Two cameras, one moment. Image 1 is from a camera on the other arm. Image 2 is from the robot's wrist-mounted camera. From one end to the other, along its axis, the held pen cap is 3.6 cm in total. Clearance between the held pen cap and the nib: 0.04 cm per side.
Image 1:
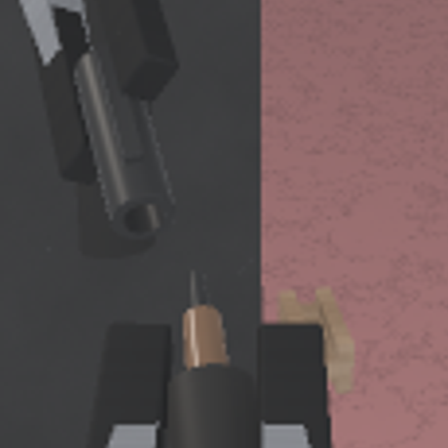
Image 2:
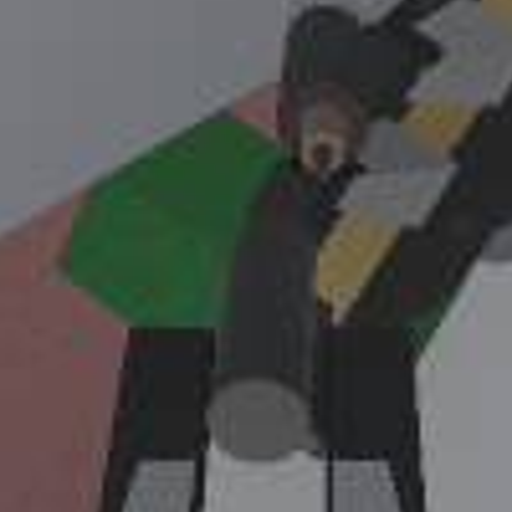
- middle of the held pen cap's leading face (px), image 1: x=144, y=218
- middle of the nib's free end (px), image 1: x=196, y=273
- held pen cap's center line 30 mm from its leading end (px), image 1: x=110, y=93
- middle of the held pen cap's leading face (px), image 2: x=272, y=252
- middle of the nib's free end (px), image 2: x=321, y=175
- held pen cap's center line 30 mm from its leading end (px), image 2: x=260, y=389
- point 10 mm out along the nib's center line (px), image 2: x=321, y=200
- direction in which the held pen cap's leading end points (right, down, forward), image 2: [0.02, -0.39, 0.92]
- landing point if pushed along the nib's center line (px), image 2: x=276, y=211
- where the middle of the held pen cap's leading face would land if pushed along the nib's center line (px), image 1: x=149, y=287
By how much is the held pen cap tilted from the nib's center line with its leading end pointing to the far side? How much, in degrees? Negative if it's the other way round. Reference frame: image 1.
5
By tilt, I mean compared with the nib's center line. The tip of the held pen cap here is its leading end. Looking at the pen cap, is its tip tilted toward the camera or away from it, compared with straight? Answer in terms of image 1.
away
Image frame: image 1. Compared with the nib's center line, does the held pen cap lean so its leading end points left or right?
right
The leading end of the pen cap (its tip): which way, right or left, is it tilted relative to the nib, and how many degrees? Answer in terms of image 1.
Right, 8°
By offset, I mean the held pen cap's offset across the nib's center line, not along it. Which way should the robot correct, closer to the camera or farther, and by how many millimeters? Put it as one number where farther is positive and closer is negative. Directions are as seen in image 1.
-2.1 mm
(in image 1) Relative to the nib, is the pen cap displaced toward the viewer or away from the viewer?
Away from the viewer
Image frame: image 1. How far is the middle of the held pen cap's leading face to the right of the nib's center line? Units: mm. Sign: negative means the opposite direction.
-7.3
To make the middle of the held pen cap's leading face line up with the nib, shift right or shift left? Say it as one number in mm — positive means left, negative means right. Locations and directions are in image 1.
-7.3
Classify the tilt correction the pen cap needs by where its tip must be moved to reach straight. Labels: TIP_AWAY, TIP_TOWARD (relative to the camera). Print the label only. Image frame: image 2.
TIP_AWAY
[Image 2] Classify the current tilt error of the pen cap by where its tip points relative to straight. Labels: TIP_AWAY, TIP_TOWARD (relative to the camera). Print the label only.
TIP_TOWARD
